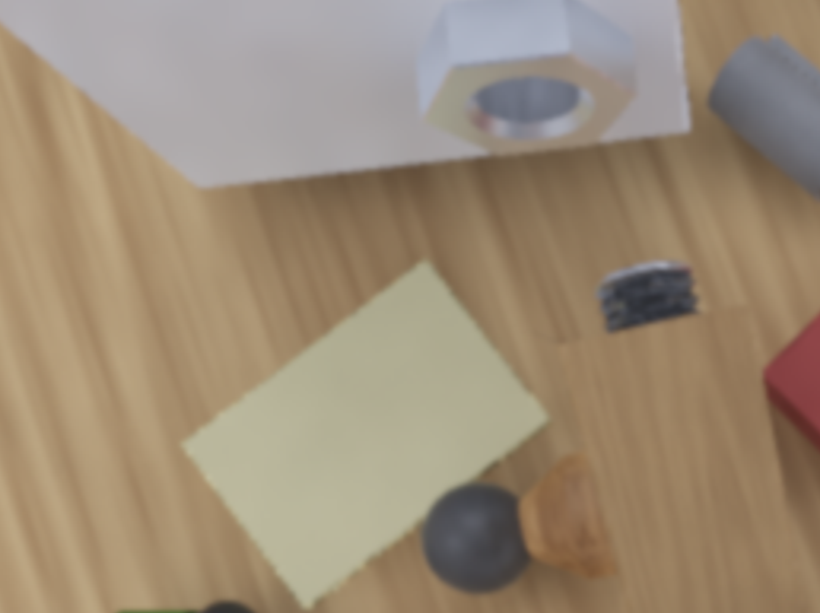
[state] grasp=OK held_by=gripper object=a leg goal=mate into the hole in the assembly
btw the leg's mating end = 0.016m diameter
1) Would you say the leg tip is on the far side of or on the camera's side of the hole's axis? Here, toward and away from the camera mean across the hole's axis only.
camera's side
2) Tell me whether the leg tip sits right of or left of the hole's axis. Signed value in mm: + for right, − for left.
15
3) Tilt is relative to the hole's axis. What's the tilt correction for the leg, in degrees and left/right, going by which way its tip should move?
6.7° right
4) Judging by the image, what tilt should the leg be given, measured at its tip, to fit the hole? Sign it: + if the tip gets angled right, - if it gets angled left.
6.7°
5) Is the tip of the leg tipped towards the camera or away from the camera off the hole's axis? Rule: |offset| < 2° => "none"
towards
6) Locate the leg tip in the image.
(643, 276)
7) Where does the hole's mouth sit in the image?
(530, 109)
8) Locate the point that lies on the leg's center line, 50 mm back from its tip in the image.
(714, 593)
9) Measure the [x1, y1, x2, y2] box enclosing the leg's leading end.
[597, 261, 689, 291]
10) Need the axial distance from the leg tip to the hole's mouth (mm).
30 mm
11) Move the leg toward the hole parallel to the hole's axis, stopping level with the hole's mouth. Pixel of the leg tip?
(623, 92)
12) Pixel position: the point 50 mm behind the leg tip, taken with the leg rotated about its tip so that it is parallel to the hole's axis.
(678, 600)
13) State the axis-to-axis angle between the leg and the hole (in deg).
8.0°
